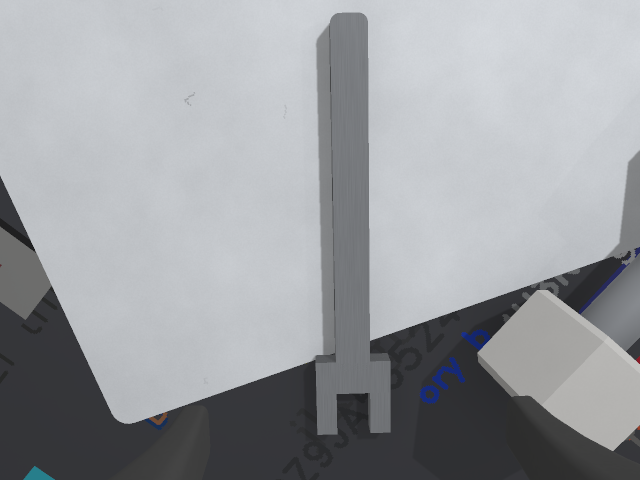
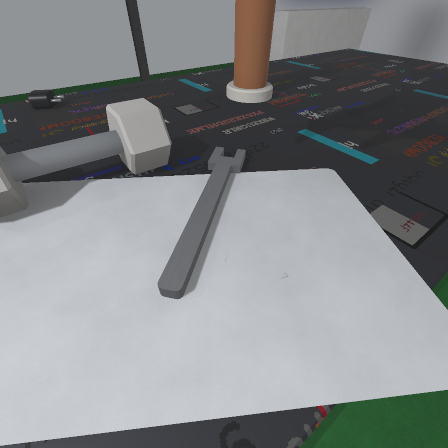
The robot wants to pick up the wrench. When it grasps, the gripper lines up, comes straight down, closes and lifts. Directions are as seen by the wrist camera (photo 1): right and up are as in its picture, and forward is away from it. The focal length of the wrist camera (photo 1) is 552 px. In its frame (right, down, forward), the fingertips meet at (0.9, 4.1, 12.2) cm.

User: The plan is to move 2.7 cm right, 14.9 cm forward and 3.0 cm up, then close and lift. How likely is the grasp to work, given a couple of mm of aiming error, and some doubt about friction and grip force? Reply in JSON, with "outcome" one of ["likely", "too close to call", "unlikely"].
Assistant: {"outcome": "likely"}

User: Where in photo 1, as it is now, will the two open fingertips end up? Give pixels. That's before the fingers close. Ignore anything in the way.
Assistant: (324, 265) and (458, 261)

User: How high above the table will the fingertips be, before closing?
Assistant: 0.5 cm

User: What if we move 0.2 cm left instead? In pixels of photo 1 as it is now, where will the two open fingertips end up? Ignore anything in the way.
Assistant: (199, 428) and (496, 419)

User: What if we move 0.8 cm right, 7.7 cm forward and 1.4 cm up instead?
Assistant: (273, 317) and (456, 312)

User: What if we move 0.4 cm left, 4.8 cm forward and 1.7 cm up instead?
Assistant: (228, 319) and (441, 314)
